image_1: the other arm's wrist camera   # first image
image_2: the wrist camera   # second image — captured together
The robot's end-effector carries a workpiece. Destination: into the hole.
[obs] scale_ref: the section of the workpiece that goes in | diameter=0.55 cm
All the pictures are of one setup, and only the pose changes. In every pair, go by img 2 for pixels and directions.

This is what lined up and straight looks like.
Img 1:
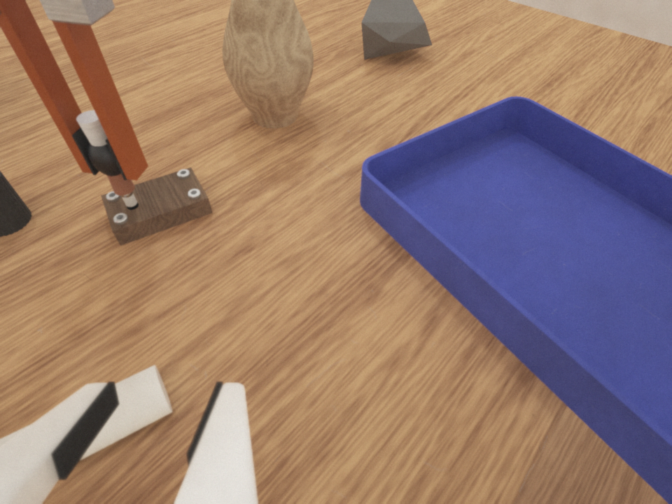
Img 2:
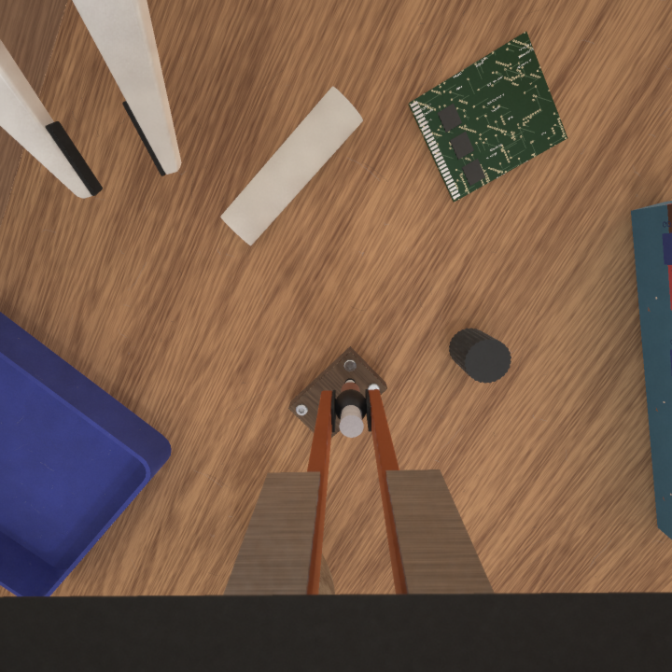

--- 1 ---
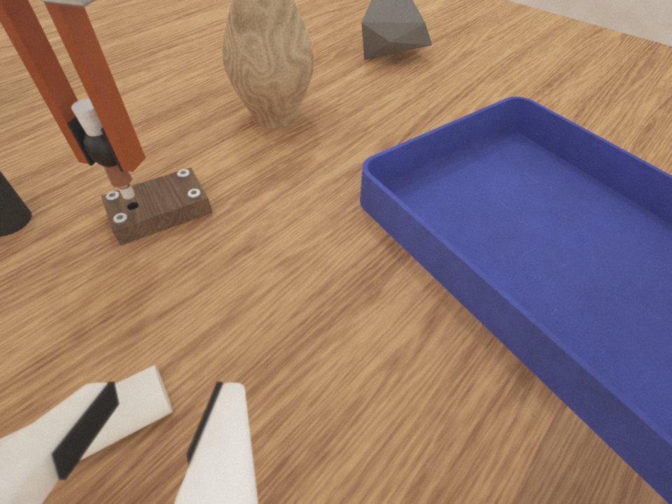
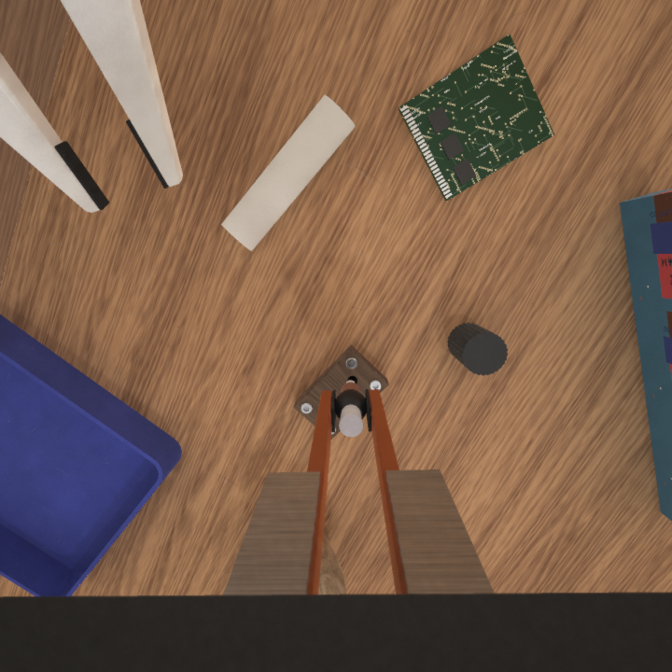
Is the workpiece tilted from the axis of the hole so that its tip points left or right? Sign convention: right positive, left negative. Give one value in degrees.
0.3
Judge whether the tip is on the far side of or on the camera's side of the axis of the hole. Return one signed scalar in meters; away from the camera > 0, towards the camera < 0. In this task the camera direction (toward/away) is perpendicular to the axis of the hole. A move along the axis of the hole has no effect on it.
-0.0004
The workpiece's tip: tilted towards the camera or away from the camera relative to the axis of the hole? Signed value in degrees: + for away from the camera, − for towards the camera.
0.4
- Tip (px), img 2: (350, 384)

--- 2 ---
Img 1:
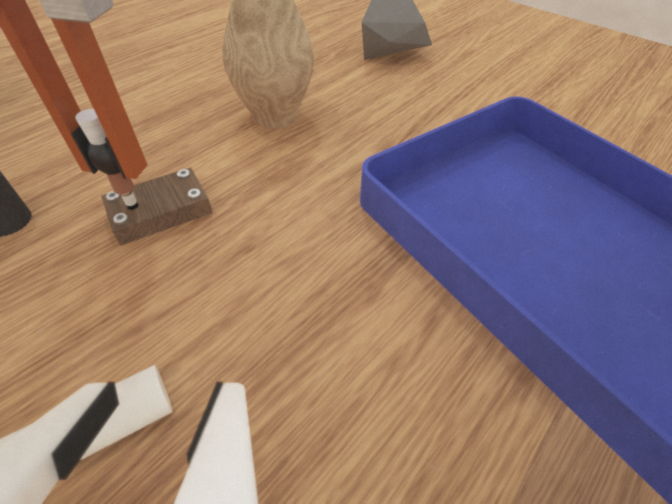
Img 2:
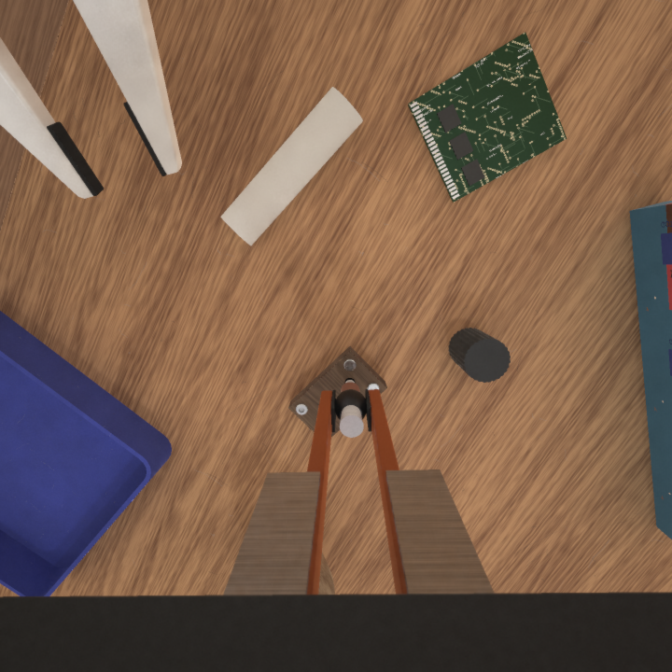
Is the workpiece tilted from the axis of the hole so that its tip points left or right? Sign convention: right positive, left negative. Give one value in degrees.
-0.1
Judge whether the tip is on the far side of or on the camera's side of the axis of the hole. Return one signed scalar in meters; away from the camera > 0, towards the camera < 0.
0.0000
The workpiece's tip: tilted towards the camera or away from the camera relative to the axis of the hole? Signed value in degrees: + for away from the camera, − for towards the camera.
0.0
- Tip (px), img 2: (350, 384)
